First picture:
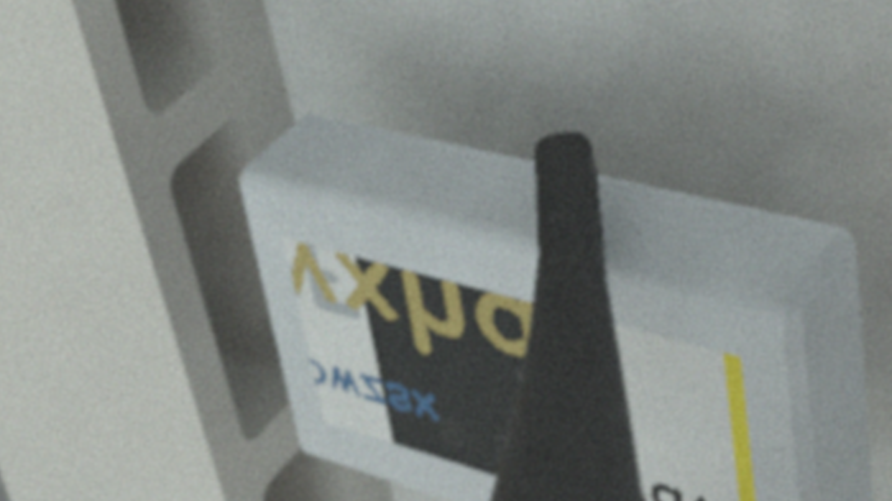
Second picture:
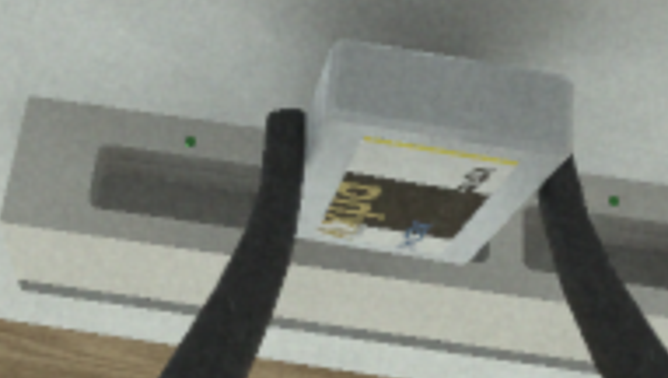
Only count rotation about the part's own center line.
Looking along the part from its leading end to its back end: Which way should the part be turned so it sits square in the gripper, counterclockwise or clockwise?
clockwise

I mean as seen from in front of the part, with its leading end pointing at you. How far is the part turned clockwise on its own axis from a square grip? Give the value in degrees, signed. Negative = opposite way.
-2
